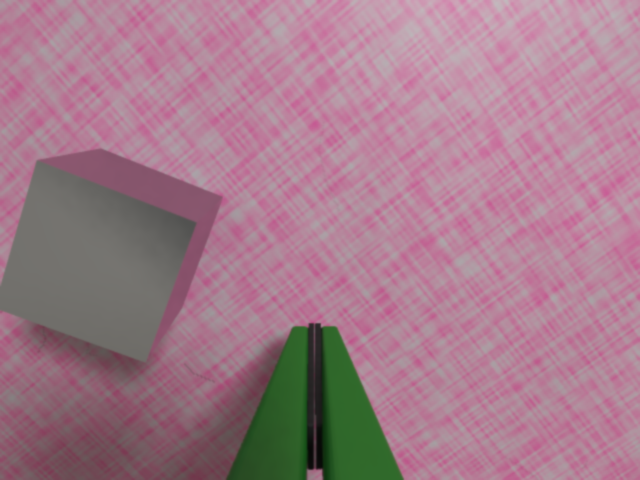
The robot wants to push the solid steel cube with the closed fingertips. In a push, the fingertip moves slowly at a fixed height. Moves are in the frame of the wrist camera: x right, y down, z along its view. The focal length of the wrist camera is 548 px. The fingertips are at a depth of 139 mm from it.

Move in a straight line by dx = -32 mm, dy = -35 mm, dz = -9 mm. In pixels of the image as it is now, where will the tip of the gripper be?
(179, 203)

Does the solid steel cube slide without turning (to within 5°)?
No
